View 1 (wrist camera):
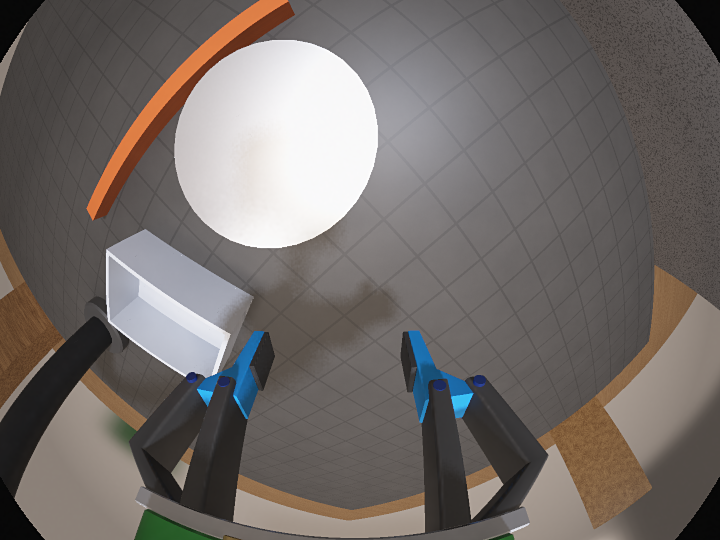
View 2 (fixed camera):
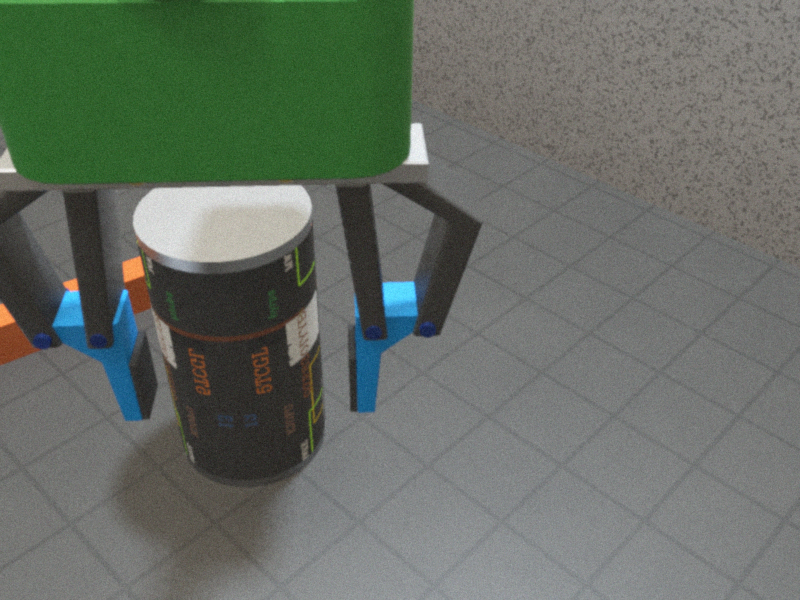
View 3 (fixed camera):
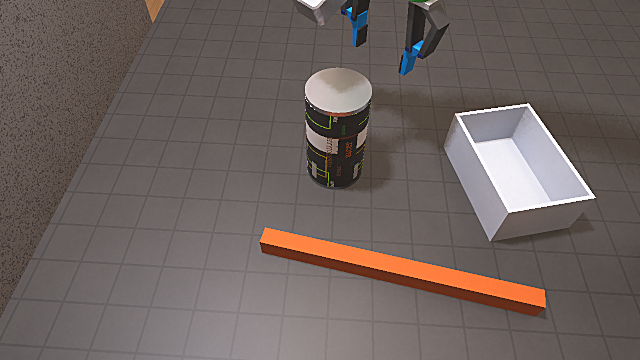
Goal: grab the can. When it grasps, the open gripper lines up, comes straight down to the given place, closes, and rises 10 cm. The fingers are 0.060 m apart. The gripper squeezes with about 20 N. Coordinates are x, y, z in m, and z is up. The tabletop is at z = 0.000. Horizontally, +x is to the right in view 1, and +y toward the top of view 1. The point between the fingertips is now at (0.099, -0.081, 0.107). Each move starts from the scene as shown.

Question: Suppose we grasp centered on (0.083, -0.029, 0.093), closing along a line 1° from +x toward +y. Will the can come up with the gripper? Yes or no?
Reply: No

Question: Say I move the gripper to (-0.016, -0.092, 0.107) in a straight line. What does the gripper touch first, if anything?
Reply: Nothing

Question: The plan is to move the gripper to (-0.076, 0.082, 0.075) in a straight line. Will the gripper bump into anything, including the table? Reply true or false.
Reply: true
